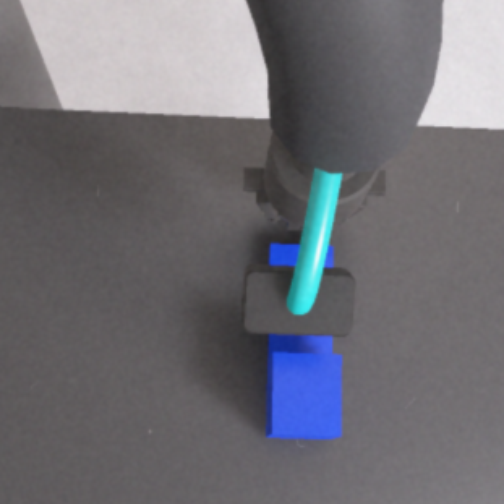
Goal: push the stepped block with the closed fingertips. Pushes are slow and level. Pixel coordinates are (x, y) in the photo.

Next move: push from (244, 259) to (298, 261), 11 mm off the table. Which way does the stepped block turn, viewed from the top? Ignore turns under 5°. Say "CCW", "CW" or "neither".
CW
